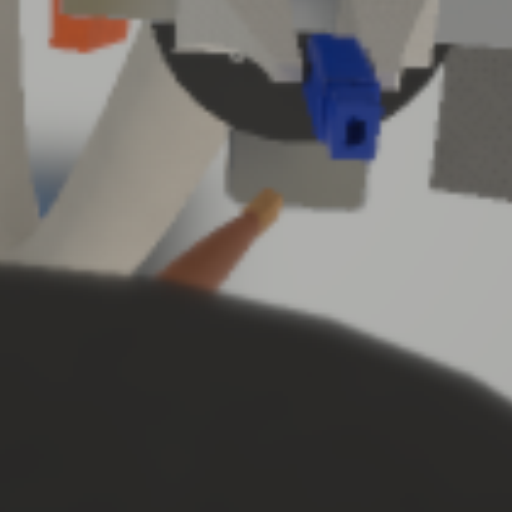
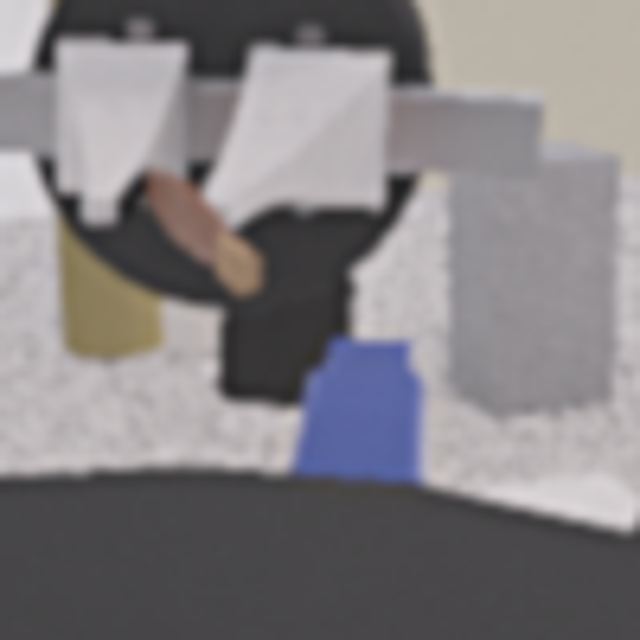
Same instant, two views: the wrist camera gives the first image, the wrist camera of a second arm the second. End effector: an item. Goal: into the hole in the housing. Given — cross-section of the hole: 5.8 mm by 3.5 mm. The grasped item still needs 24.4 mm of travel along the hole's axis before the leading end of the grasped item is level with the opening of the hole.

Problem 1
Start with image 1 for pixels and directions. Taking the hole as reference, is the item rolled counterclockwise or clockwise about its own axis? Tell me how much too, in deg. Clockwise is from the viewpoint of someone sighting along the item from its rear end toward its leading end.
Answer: Hard to tell from this view: probably between 9 degrees clockwise and 24 degrees counterclockwise. A closer look or another angle would help.

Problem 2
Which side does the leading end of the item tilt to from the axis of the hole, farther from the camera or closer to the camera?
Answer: Farther

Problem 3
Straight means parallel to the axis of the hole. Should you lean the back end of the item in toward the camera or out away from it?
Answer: away

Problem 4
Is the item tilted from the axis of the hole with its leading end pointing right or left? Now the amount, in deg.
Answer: 17 degrees right

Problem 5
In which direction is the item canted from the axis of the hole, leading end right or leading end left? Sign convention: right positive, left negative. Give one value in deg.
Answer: 17

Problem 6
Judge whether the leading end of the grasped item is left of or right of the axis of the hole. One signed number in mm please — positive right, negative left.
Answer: -16

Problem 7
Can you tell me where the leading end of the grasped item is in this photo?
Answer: (273, 203)

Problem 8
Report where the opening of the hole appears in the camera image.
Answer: (356, 132)

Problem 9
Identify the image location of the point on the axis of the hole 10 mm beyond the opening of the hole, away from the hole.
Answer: (364, 153)

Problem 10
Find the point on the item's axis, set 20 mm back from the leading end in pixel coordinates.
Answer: (234, 240)

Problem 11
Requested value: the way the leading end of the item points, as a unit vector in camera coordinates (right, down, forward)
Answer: [0.35, -0.19, 0.92]

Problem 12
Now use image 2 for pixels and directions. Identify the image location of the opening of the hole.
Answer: (373, 386)

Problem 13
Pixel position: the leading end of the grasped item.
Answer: (248, 273)

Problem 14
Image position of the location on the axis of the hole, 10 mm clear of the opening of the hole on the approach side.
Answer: (378, 349)

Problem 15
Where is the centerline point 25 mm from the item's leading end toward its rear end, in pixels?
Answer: (209, 235)

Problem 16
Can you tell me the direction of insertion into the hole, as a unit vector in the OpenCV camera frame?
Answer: [0.00, 0.34, -0.94]

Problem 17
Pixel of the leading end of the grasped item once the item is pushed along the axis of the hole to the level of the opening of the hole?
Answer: (218, 351)

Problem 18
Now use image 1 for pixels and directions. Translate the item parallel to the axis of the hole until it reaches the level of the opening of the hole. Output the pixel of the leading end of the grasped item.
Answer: (265, 146)
